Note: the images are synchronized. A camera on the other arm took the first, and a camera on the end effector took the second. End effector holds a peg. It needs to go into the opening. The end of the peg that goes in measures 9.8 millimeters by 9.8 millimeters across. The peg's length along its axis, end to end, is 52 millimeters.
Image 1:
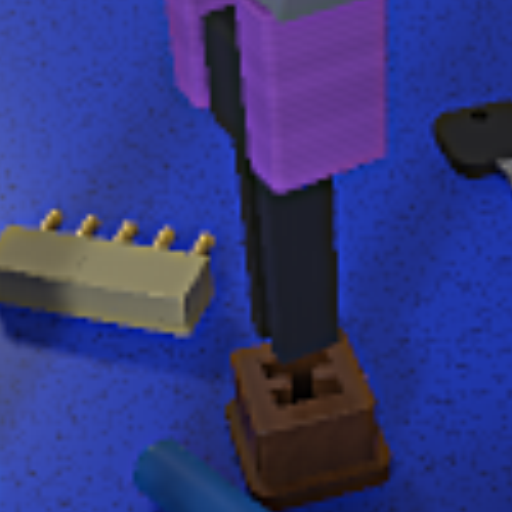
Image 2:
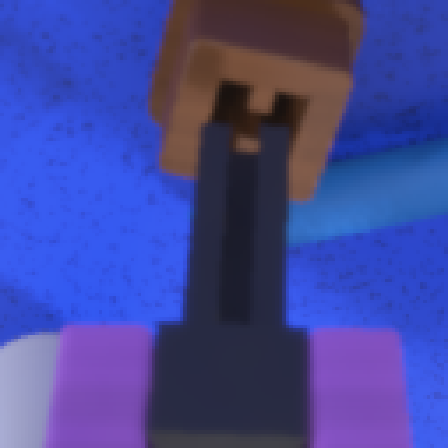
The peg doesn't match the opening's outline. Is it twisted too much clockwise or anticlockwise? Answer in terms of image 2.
anticlockwise
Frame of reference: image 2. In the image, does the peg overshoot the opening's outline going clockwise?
No.
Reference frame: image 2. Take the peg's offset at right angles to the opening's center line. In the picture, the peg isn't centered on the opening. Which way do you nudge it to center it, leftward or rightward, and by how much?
Rightward, 1.0 mm
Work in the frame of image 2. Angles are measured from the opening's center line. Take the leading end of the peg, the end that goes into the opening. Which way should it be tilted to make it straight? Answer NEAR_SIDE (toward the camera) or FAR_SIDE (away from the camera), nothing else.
NEAR_SIDE
